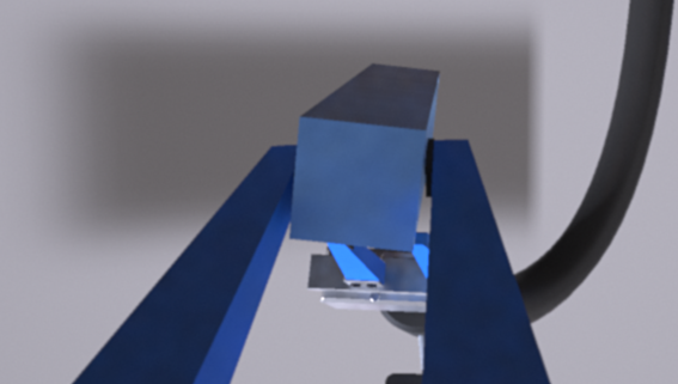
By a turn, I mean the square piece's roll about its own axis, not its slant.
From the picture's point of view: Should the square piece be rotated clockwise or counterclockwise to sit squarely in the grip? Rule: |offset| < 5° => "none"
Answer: counterclockwise
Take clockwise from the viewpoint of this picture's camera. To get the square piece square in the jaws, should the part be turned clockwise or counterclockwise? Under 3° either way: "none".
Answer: counterclockwise
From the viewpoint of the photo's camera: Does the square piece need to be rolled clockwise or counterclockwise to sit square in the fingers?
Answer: counterclockwise
